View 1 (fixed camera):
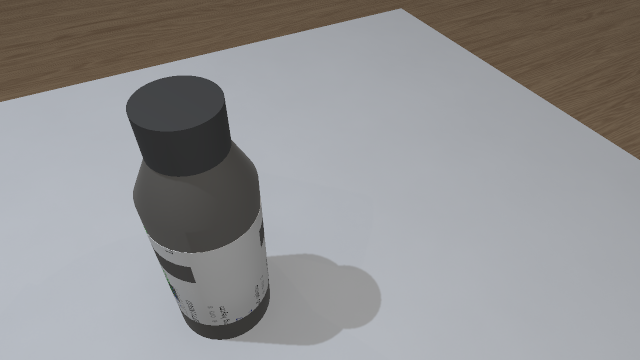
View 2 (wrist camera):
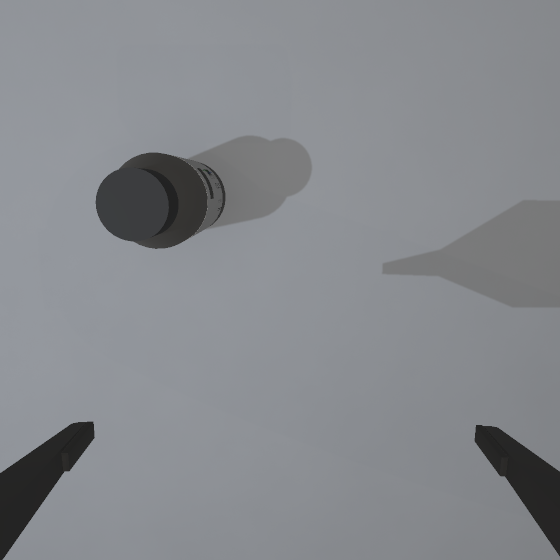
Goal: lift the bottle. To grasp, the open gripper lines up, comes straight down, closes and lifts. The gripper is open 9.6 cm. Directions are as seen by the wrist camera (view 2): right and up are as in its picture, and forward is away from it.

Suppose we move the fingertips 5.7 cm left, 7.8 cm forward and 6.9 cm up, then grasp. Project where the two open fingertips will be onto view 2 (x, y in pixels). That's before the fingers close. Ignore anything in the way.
(29, 203) and (261, 204)

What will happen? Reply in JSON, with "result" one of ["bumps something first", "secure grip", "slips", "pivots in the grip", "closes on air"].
{"result": "secure grip"}
